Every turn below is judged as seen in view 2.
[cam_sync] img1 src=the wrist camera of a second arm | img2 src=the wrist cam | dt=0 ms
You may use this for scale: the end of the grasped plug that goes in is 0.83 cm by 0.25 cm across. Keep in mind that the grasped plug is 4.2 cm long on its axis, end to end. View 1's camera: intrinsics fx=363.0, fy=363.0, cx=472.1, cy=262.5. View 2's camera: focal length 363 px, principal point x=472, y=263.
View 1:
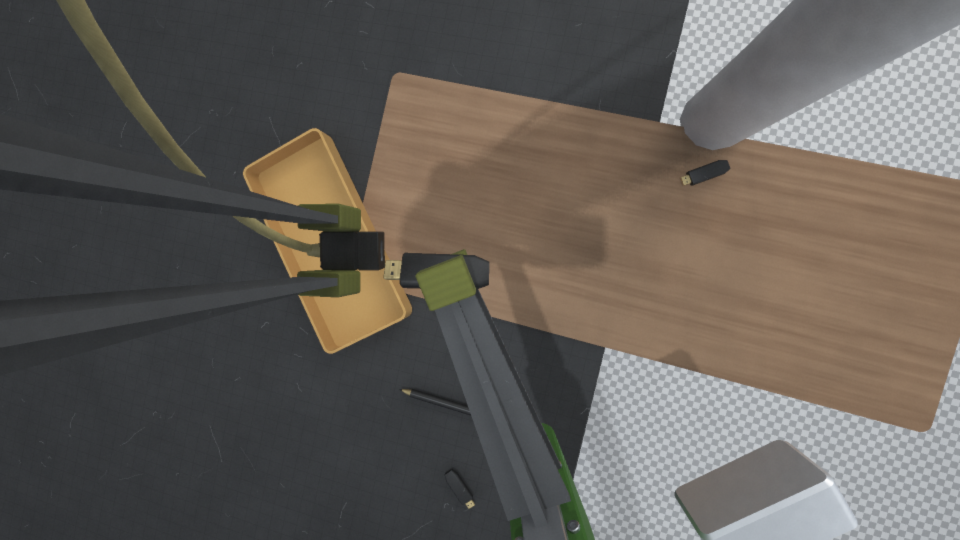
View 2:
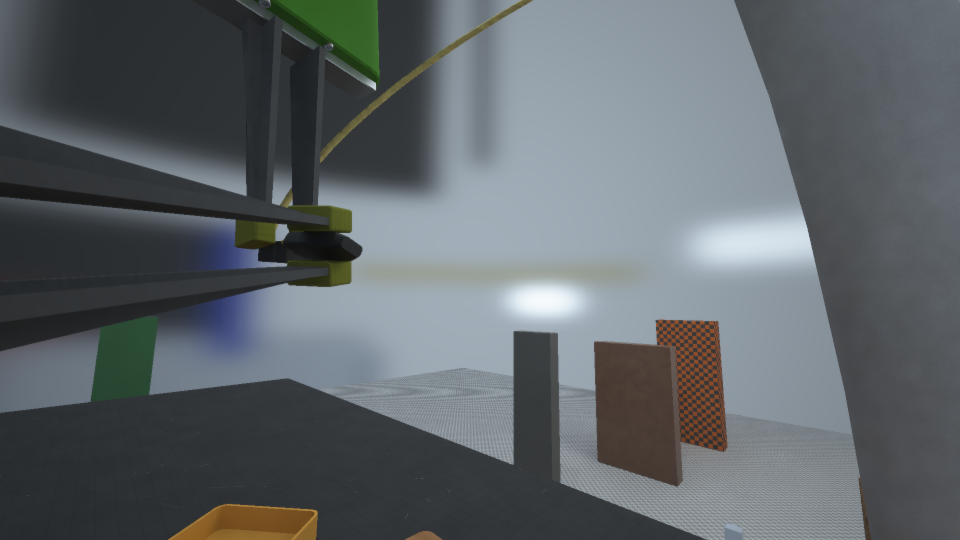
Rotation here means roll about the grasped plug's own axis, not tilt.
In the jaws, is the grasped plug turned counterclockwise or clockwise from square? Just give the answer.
Clockwise
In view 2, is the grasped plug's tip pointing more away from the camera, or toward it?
Away
